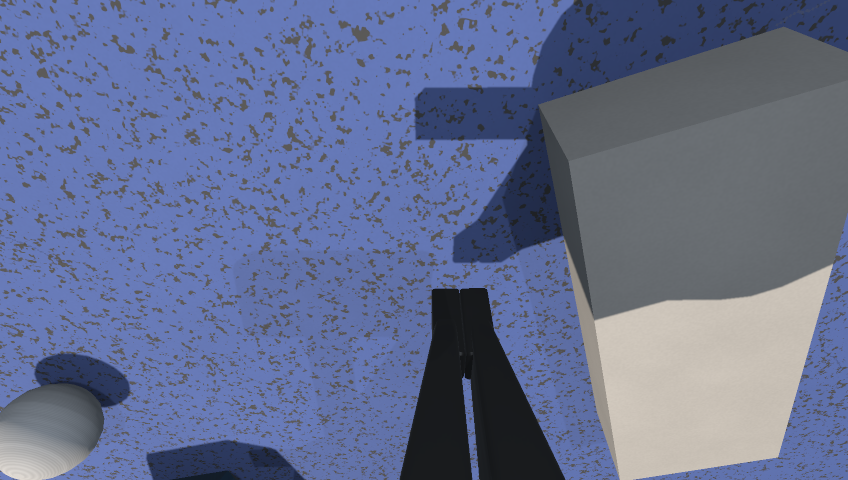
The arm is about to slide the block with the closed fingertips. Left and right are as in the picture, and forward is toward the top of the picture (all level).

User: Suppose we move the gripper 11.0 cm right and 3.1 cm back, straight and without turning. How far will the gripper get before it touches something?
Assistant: About 2.8 cm
